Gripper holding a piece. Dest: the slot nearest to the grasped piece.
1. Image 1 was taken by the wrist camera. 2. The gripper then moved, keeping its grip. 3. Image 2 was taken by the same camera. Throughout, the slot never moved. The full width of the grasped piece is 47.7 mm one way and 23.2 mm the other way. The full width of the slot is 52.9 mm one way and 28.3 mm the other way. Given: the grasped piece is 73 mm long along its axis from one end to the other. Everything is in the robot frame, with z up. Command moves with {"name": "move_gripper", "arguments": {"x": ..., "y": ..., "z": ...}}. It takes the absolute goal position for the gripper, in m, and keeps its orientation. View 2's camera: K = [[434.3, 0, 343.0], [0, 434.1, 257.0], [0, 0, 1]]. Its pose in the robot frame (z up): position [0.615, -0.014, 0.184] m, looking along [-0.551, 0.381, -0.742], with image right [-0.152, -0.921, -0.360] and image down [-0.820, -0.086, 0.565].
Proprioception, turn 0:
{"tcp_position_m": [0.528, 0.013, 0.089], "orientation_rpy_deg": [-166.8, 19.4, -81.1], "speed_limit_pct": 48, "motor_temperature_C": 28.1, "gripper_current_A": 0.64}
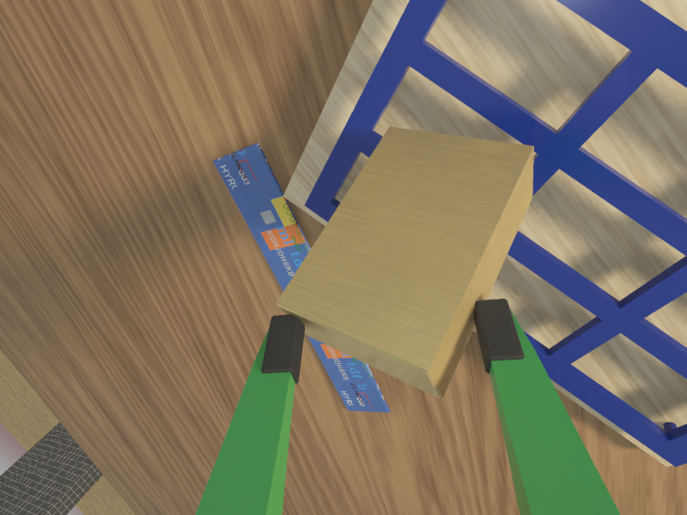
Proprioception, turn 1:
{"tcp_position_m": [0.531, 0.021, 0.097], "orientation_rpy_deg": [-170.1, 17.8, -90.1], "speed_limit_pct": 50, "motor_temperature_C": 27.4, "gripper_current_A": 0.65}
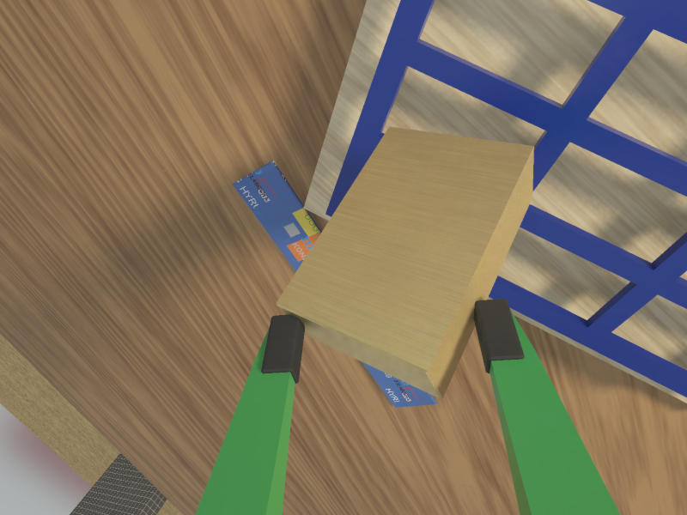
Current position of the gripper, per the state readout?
[0.531, 0.021, 0.097]

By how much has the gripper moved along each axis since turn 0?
[0.003, 0.008, 0.008]
